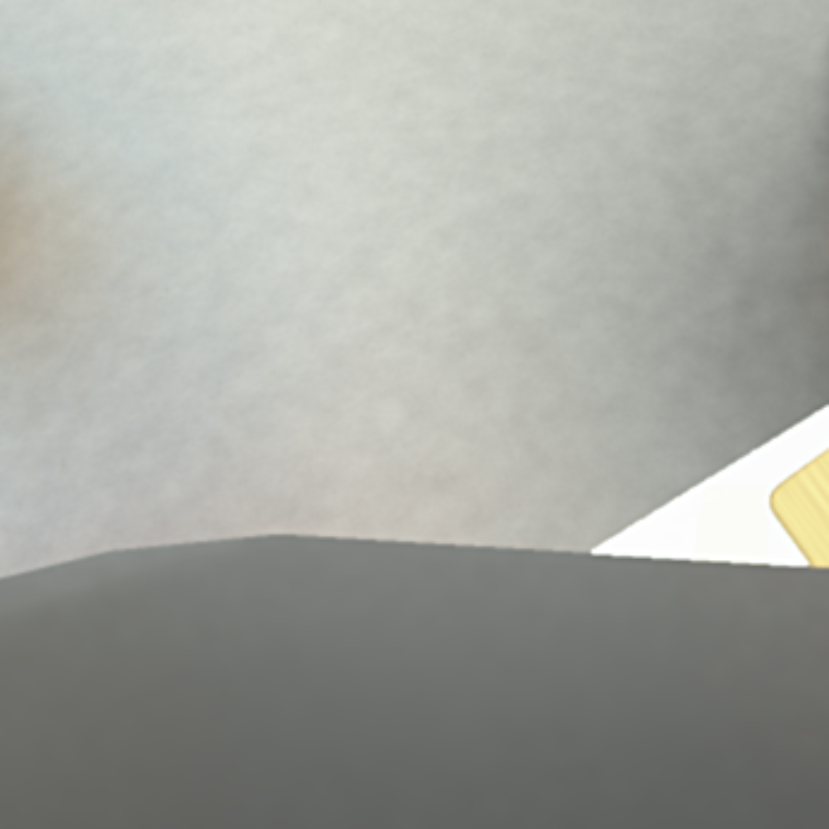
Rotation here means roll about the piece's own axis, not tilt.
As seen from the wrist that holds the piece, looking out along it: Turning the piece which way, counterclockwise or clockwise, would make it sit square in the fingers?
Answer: clockwise
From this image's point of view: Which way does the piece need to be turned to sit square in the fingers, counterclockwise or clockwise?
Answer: clockwise
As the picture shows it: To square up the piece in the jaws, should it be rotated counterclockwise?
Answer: no
